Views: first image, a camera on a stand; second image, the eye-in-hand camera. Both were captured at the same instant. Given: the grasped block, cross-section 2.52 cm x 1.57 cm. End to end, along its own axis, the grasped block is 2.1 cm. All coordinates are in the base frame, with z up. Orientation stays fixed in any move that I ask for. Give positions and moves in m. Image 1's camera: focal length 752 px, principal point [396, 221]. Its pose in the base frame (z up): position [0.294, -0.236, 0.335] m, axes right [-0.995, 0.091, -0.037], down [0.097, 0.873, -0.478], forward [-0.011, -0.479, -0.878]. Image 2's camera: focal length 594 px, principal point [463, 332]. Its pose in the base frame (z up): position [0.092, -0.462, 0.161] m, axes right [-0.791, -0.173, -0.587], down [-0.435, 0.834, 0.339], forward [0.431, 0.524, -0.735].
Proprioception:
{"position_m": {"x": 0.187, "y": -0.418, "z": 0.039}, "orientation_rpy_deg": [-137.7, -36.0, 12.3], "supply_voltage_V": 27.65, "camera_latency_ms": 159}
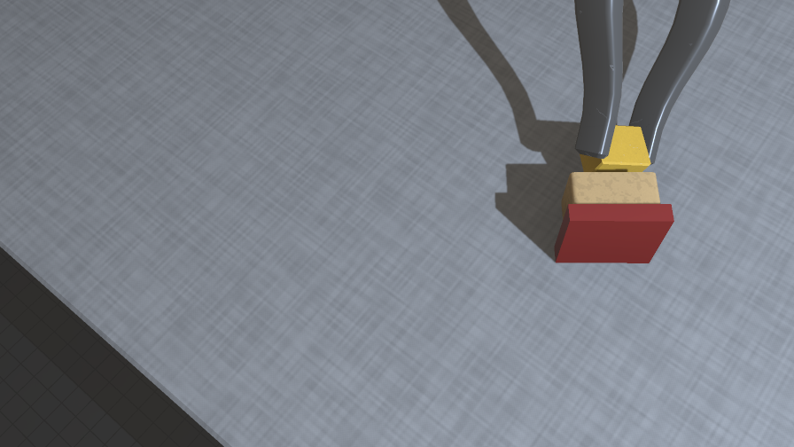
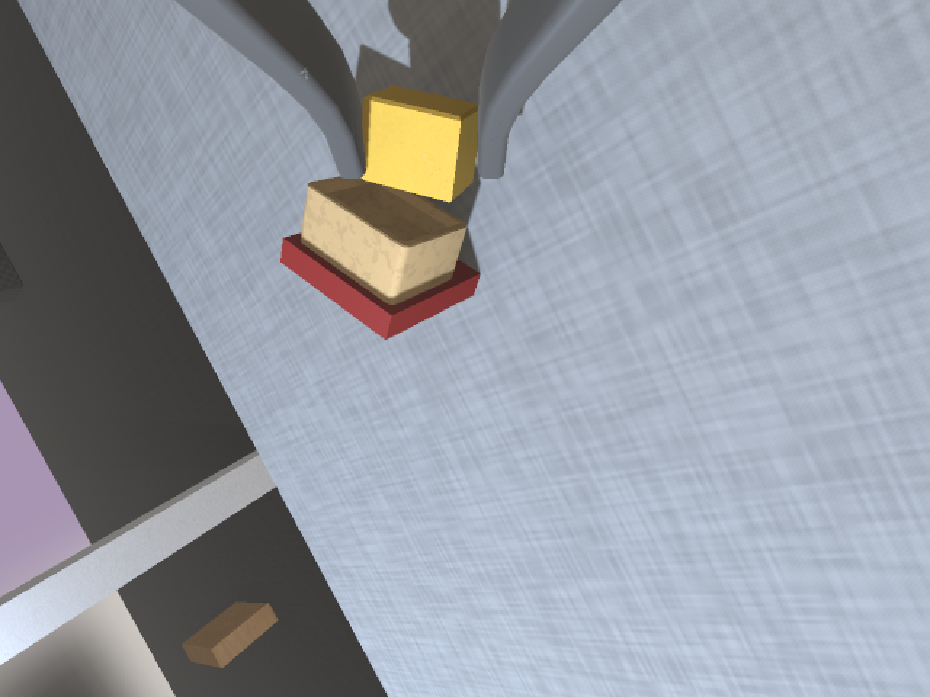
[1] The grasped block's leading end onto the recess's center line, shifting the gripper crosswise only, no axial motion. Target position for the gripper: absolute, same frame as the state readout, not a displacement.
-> {"x": 0.194, "y": -0.419, "z": 0.041}
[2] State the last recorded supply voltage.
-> 27.65 V
